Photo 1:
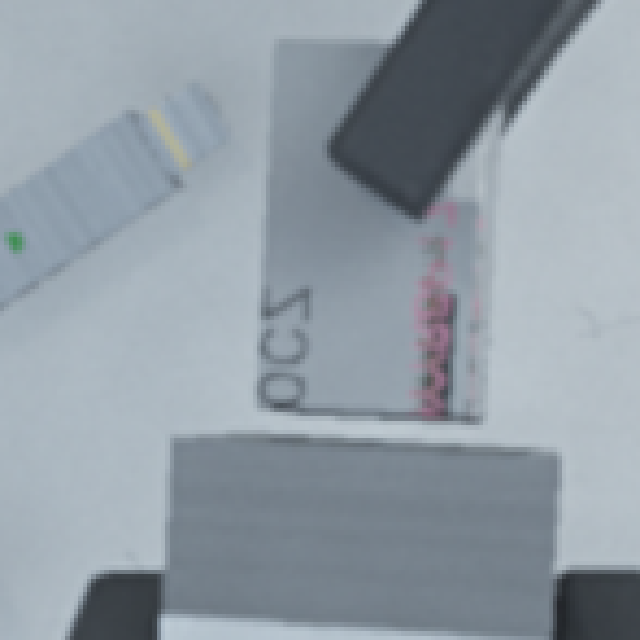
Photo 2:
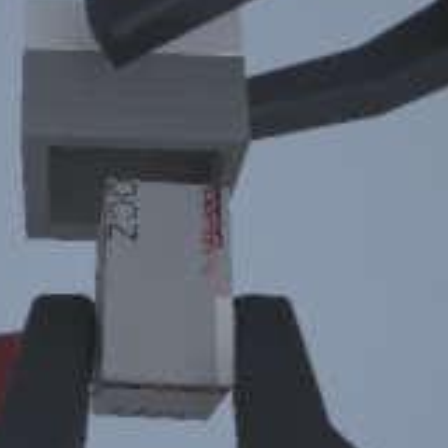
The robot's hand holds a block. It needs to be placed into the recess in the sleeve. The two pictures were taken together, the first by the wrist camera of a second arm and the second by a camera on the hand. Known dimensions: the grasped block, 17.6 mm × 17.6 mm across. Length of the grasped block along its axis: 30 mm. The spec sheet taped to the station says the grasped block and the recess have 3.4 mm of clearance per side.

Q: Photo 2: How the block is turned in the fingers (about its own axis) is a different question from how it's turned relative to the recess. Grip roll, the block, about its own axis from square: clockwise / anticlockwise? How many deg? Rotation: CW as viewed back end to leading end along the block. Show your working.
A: Across its leading end, its midline runs from (102, 205) to (216, 214)
Square in the fingers, that would run from (102, 209) to (218, 210)
So it's rolled about 9° clockwise
Answer: clockwise, 9°
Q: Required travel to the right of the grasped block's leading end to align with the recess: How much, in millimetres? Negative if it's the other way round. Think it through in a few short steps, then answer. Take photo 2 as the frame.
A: Leading end at (160, 210), recess at (128, 194)
Gap along the axis ≈ 2.4 mm
Pushed straight in, it lands at (159, 196)
Its miss has a component of 31.2 px to the right
Scale that way ≈ 6.55 px/mm
Offset = 31.2 / 6.55 = 4.8 mm
Answer: -4.8
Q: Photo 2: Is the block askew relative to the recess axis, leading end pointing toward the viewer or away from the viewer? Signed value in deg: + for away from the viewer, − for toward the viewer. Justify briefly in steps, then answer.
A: If it were straight, the block would be seen about 62° from end-on
It's seen about 62° from end-on
Its back end leans 62 - 62 = 0°
Answer: 0
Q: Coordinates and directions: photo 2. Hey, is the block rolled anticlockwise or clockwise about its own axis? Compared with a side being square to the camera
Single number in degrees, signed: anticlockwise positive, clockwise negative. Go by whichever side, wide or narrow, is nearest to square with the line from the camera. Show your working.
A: Across its leading end, its midline runs from (102, 205) to (216, 214)
Square to the camera, that would run from (102, 209) to (218, 210)
So it's rolled about 9° clockwise
Answer: -9
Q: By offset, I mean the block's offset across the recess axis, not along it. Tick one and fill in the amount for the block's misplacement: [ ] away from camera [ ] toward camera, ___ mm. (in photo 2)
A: Away from camera, 0.8 mm
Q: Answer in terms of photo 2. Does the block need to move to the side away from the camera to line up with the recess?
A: No
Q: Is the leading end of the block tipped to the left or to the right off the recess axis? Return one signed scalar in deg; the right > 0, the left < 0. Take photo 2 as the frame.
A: 2
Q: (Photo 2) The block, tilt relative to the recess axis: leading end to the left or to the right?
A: right
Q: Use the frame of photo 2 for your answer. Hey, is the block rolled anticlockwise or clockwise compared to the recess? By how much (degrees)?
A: clockwise, 3°
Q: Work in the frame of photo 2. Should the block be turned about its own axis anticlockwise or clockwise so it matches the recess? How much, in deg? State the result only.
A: anticlockwise, 3°
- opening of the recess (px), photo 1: (383, 443)
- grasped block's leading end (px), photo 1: (375, 417)
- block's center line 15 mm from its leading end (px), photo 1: (385, 244)
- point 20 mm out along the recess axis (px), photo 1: (395, 220)
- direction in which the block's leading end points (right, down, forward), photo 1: [-0.05, 1.00, 0.03]
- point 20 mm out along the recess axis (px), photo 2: (130, 316)
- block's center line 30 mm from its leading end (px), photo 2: (159, 400)
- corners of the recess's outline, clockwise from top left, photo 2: (47, 149), (220, 154), (196, 232), (48, 229)
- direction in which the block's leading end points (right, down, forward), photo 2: [0.01, -0.91, 0.41]
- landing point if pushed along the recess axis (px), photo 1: (374, 444)
